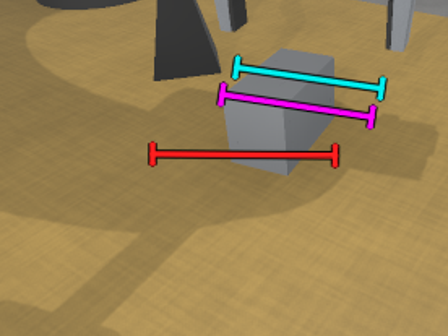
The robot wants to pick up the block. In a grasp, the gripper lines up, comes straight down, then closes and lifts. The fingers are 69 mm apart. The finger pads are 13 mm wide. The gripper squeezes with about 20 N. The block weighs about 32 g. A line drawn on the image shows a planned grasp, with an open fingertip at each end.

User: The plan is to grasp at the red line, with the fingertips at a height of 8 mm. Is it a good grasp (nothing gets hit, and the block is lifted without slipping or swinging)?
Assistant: No.
